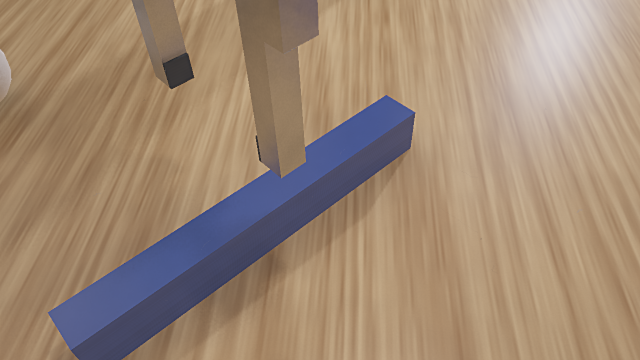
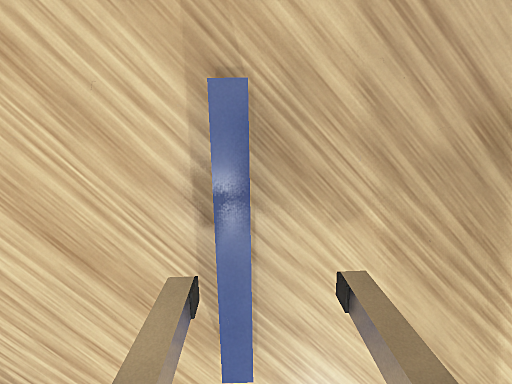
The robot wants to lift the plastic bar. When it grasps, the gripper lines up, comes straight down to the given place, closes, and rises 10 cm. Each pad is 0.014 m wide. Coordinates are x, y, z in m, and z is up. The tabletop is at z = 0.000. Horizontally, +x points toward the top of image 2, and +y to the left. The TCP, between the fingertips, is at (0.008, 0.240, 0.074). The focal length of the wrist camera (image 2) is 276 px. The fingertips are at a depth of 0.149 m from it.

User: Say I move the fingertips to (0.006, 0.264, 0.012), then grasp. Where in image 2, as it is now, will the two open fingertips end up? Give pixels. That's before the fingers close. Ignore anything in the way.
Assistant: (181, 244) and (279, 241)

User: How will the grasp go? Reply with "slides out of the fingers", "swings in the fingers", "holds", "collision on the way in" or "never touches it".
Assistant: holds
